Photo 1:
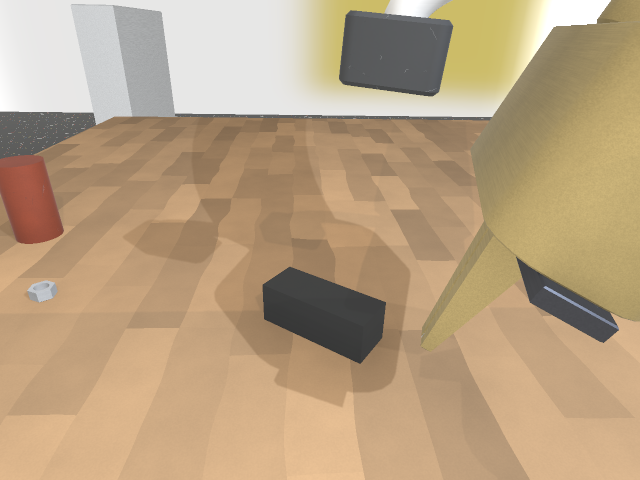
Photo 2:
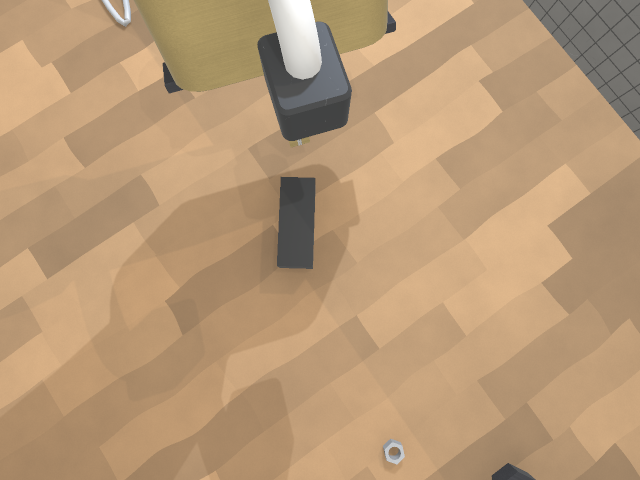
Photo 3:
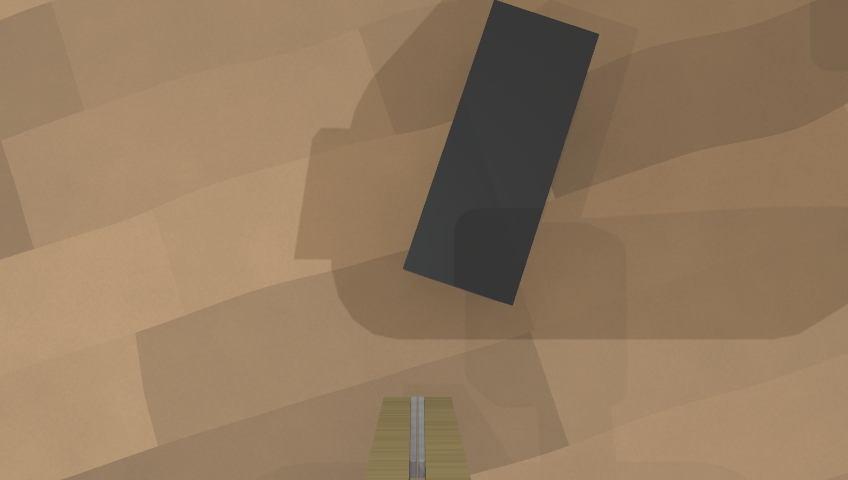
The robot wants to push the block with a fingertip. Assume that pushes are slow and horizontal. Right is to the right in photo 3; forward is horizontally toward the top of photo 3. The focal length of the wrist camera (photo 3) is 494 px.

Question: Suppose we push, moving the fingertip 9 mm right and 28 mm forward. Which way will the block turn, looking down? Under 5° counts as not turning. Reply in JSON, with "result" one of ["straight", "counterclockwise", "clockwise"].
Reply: {"result": "straight"}
